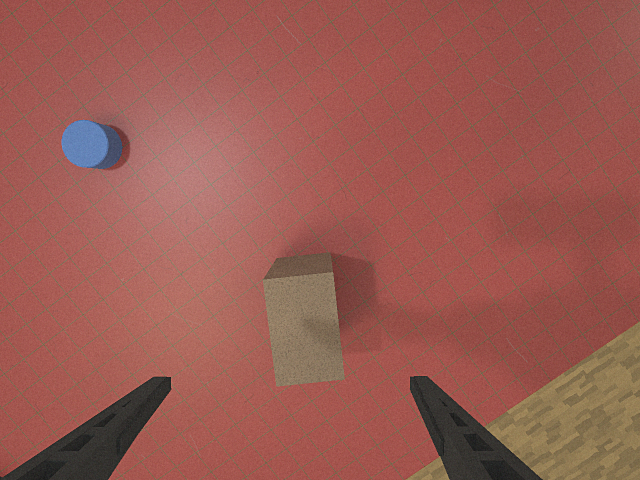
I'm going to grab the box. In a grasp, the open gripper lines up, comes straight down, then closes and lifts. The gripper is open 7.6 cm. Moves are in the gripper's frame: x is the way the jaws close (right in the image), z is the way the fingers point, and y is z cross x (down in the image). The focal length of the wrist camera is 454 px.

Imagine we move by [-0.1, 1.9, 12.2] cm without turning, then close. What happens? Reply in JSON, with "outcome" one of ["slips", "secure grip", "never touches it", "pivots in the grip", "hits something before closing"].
{"outcome": "secure grip"}

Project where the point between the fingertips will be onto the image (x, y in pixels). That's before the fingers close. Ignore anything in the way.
[302, 326]

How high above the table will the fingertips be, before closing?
6.8 cm

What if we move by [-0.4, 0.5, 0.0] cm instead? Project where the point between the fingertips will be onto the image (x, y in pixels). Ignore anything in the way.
[277, 398]

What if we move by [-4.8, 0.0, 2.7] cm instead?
[169, 352]

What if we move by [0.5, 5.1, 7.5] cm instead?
[311, 417]
